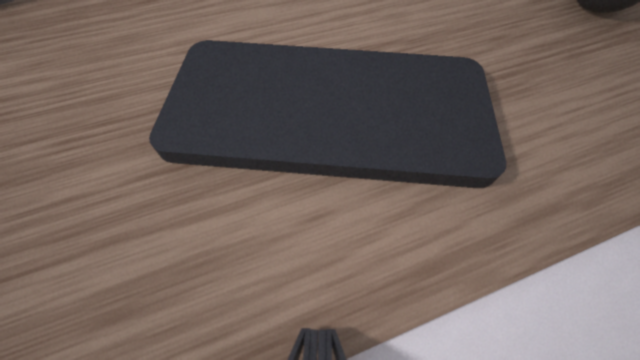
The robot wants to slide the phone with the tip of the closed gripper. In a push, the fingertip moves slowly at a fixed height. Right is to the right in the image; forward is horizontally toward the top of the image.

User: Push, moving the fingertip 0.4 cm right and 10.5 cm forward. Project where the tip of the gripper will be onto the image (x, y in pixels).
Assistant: (327, 97)

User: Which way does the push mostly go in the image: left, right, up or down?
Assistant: up

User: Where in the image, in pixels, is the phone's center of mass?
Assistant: (328, 106)

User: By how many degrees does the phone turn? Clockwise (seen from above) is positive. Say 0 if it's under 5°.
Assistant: 0

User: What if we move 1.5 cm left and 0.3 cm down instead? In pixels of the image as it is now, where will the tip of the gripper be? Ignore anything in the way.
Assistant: (272, 334)

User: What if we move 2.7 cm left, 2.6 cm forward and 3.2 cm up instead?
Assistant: (221, 222)
